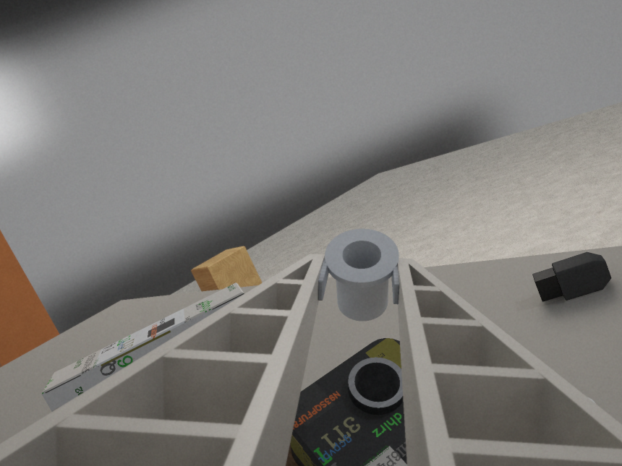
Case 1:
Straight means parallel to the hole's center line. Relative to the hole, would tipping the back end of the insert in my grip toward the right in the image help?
Yes
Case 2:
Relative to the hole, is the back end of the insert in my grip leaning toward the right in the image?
No
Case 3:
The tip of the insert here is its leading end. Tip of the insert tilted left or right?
Right
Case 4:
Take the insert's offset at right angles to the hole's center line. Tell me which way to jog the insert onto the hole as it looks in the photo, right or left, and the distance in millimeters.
Right, 6 millimeters
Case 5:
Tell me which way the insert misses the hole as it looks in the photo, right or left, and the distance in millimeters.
Left, 6 millimeters
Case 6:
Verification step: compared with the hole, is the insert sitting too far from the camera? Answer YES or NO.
YES
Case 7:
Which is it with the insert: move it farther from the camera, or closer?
Move it closer to the camera, 1 mm.
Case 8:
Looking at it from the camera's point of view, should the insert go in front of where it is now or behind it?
front
